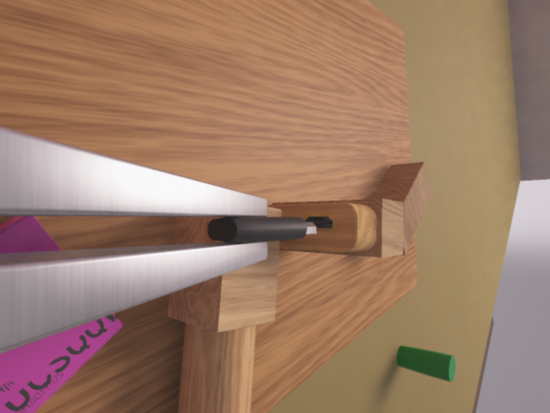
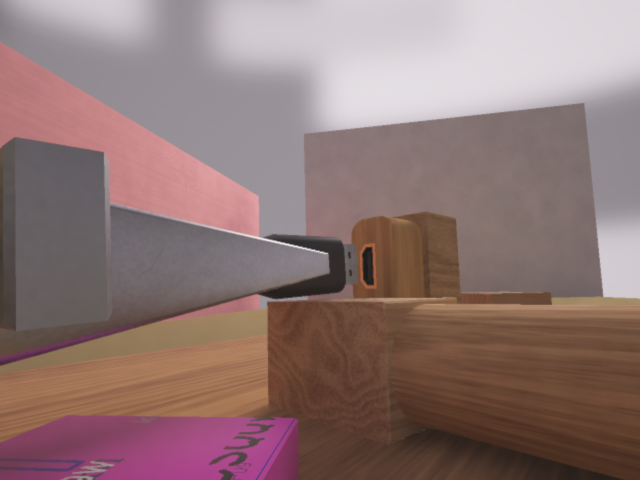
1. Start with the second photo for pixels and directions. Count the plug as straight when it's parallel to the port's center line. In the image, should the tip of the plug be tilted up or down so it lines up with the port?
down
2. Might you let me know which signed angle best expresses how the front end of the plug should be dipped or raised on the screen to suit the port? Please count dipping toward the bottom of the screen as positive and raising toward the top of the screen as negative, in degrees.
+3°
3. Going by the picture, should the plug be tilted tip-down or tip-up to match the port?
tip-down
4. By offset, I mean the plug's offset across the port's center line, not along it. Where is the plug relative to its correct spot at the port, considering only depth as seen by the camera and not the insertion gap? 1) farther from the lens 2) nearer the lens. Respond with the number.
2
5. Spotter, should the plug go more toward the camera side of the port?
No
